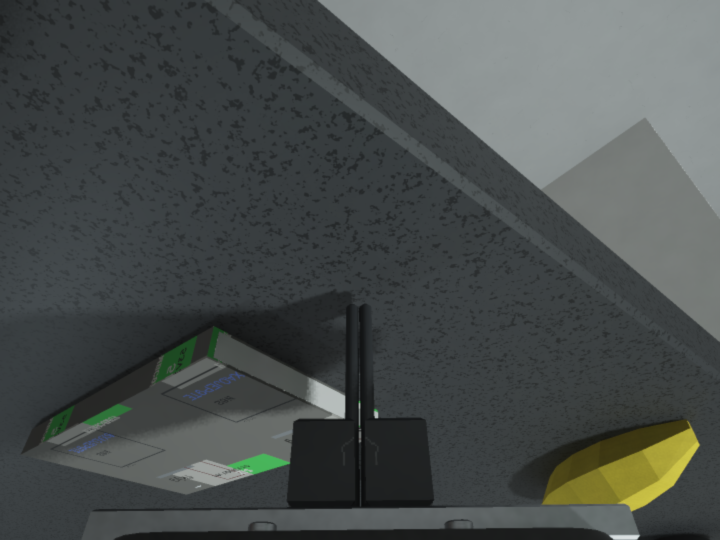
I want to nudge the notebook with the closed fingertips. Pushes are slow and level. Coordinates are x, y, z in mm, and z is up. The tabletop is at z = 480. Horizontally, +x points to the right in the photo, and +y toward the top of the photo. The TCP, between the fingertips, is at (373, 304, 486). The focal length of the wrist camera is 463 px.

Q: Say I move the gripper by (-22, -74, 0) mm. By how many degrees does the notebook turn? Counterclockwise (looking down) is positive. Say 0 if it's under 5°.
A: -15

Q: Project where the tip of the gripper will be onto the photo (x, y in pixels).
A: (303, 421)

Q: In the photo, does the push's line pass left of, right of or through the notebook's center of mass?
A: Right of it

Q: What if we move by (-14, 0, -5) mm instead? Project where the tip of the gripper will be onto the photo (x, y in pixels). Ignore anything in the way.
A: (310, 301)

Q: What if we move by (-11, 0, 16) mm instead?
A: (313, 368)

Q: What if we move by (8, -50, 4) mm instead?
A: (381, 404)
